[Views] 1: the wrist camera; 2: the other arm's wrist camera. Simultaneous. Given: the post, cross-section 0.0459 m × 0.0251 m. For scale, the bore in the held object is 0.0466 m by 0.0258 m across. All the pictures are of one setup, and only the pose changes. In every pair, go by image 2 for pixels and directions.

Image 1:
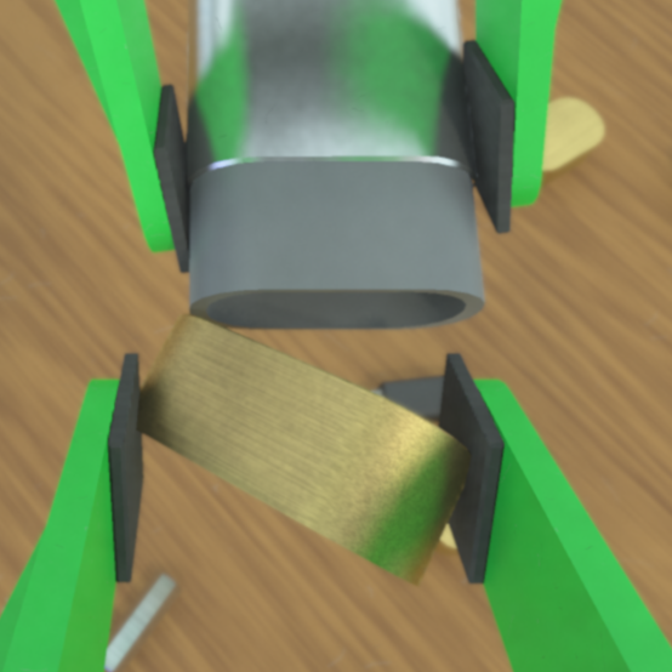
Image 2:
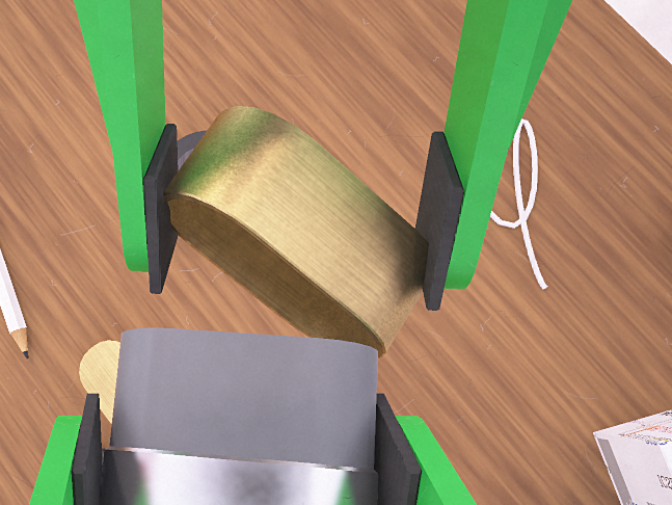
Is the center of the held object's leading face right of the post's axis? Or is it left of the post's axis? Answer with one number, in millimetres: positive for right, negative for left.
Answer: +3.2

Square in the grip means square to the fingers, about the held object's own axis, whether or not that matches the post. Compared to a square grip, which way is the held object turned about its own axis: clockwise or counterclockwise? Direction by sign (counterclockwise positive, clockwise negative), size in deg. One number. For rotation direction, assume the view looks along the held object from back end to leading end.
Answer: +30

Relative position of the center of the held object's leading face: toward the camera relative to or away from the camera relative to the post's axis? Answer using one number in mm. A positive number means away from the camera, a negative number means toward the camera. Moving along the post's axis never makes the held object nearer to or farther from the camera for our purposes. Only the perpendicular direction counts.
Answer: -2.2
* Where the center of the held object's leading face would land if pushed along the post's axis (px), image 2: [265, 345]
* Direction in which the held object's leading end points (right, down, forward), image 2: [-0.55, 0.81, -0.19]
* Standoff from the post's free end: 11.8 mm

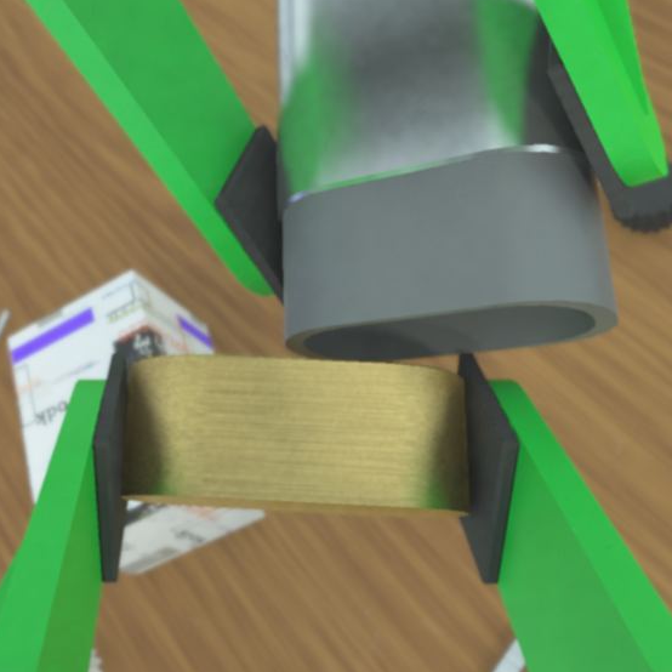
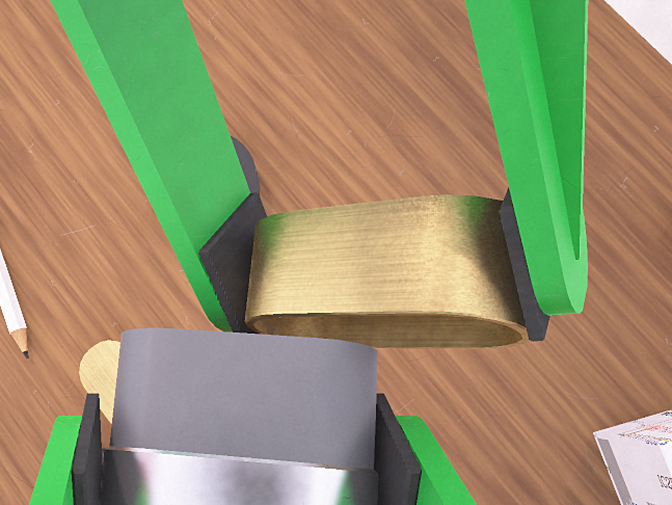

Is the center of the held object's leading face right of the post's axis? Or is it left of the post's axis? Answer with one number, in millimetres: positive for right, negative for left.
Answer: +23.0

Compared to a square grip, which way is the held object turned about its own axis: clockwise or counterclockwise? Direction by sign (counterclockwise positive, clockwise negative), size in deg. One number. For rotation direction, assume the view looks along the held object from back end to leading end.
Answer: 0
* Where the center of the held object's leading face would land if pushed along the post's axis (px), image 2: [377, 354]
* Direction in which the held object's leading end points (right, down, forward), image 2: [-0.13, 0.97, -0.19]
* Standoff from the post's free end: 3.9 mm
